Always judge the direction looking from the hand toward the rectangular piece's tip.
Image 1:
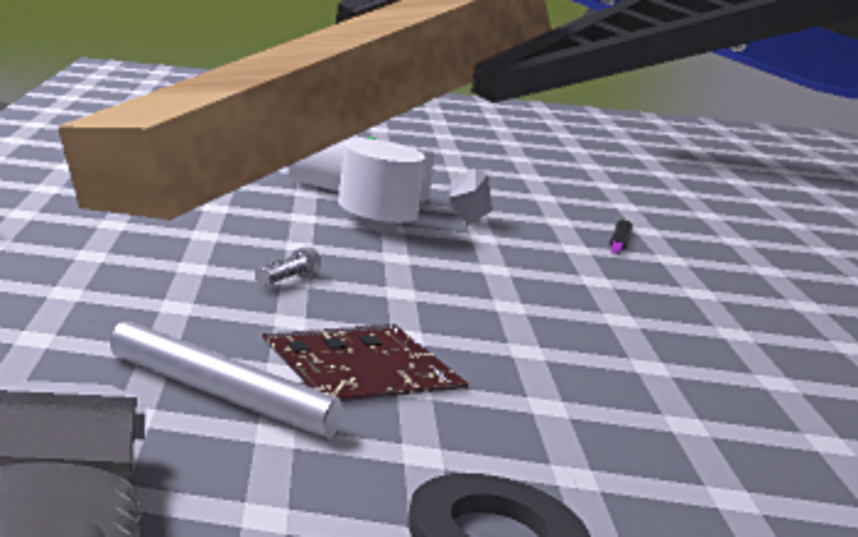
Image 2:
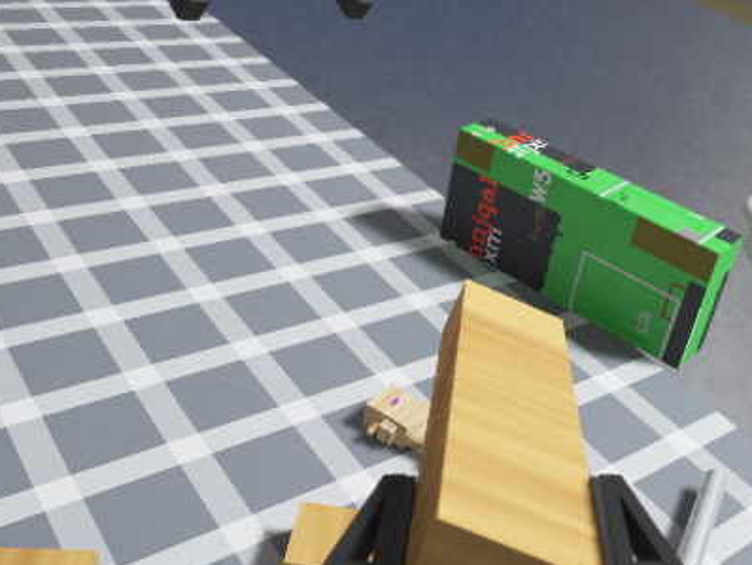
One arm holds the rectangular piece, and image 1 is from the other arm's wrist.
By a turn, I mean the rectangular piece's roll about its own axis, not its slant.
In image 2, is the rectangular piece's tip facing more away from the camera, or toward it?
away

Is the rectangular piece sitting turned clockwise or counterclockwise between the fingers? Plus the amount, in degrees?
24° clockwise

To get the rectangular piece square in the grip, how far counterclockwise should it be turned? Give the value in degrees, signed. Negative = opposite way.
+24
